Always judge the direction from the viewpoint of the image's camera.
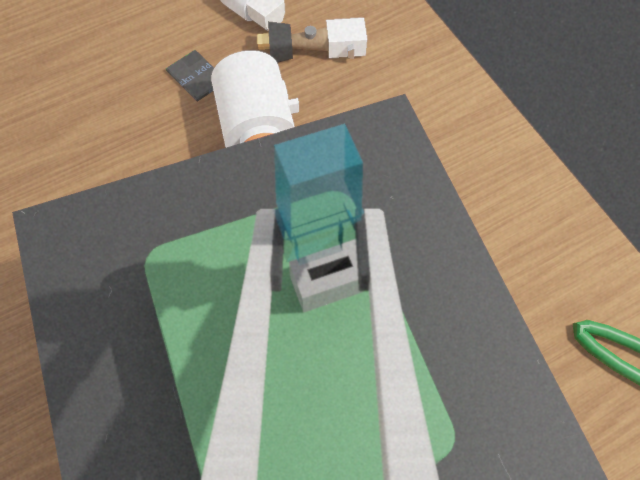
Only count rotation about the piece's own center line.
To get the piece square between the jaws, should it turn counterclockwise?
no
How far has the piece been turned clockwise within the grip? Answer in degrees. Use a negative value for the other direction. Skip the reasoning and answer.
-20
